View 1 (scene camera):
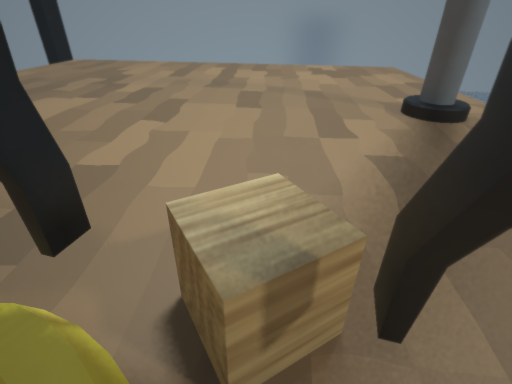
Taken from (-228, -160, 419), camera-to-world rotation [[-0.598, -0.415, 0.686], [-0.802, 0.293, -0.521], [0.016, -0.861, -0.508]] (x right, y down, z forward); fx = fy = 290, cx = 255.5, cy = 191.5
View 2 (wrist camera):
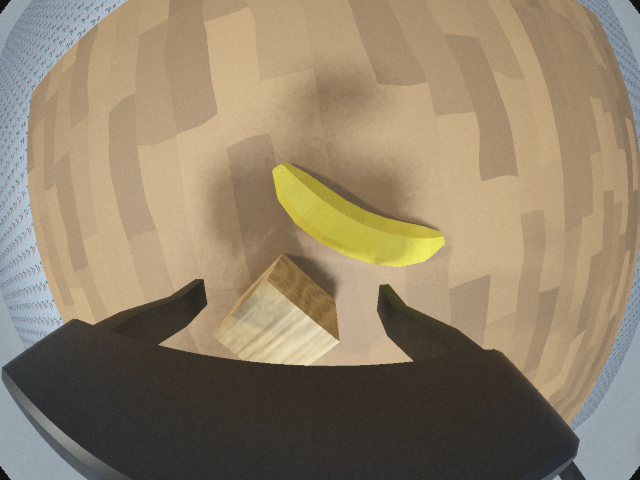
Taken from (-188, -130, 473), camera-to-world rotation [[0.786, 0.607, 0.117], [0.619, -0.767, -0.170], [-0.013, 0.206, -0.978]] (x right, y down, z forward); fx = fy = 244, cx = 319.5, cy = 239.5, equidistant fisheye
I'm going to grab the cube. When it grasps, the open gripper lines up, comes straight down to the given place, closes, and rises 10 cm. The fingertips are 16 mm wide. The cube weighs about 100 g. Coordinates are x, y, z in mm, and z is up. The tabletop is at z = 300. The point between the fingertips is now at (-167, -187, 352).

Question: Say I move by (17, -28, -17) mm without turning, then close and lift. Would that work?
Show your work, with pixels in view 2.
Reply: Open fingertips: (218, 324) and (363, 330)
Their height above the table: 35 mm
Way in: clear.
The fingers overlap it by 20 mm from their tips.
Width at the pads: 77 mm
Once gripped, the pads press on it head-on.
Weight: about 100 g
Center of mass: (280, 317), 5 mm horizontally from the middle of where it's gripped
The pads can hold that.
Answer: Yes.

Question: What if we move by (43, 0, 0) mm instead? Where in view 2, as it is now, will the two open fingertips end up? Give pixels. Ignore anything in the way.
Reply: (264, 335) and (425, 333)

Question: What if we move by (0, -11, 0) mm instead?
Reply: (198, 304) and (364, 312)
